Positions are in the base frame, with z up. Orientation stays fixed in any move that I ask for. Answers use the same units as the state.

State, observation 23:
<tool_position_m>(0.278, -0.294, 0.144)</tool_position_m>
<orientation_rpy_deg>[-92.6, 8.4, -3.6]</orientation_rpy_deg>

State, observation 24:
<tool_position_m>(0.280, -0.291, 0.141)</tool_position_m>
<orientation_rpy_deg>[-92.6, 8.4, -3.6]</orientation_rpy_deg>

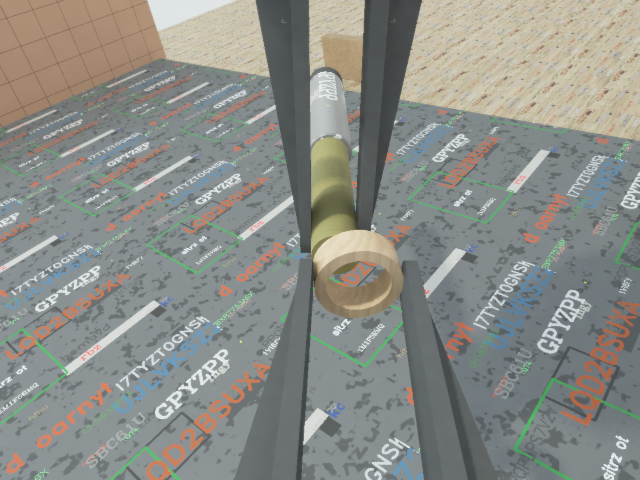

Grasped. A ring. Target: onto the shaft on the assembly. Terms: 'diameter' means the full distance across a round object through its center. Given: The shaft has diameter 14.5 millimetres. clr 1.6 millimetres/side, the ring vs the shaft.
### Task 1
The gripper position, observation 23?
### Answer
(0.278, -0.294, 0.144)
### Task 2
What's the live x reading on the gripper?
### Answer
0.280
